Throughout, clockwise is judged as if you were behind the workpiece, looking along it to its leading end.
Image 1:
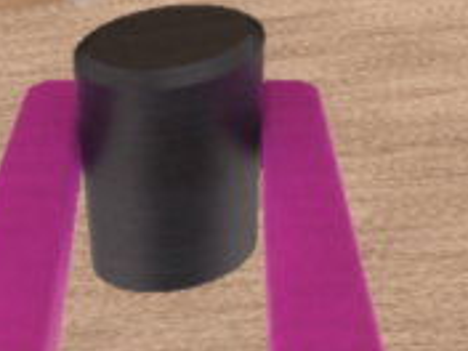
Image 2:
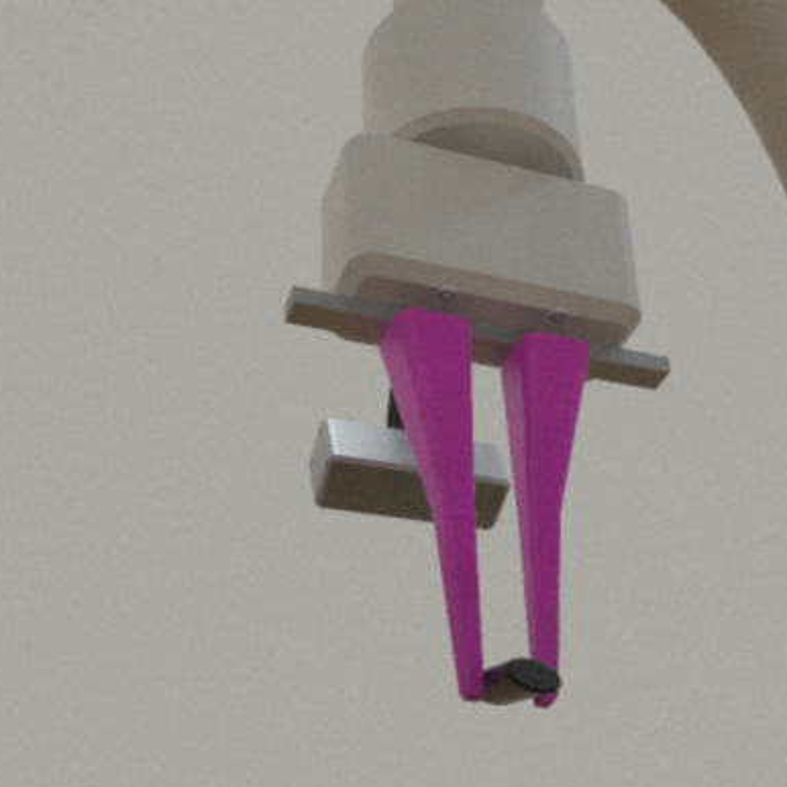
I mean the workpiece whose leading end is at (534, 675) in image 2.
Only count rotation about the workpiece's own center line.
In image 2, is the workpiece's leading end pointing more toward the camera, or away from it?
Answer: toward
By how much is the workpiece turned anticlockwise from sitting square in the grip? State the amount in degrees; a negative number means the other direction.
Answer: 12
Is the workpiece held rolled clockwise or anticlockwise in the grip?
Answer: anticlockwise
